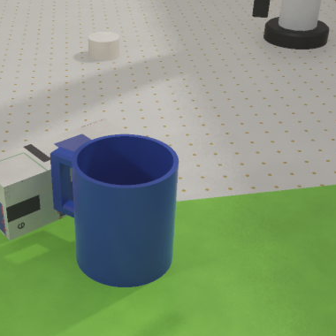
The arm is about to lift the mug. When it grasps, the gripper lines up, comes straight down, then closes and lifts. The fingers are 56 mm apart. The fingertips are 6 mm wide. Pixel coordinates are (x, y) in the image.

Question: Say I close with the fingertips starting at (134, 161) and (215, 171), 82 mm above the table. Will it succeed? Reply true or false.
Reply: true
